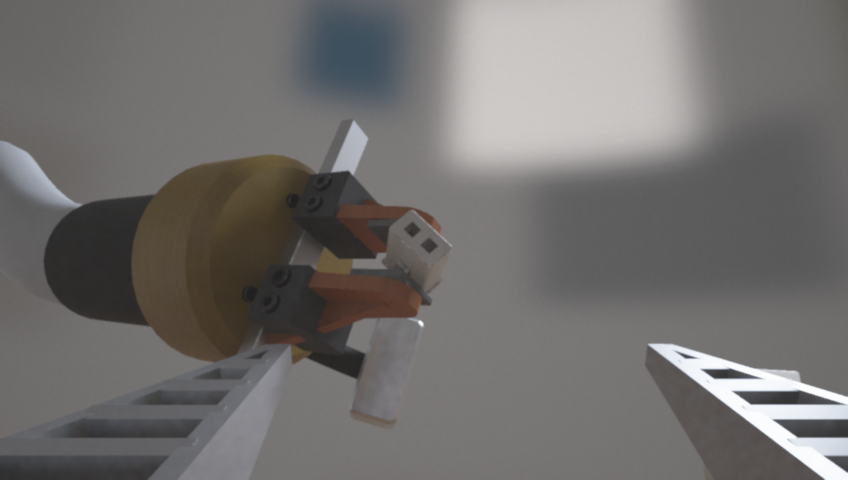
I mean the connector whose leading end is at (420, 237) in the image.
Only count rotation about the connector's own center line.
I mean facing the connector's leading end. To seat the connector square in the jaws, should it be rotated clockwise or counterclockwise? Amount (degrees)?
29.4° counterclockwise
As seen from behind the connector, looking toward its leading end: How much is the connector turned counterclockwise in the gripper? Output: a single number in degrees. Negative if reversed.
29.4
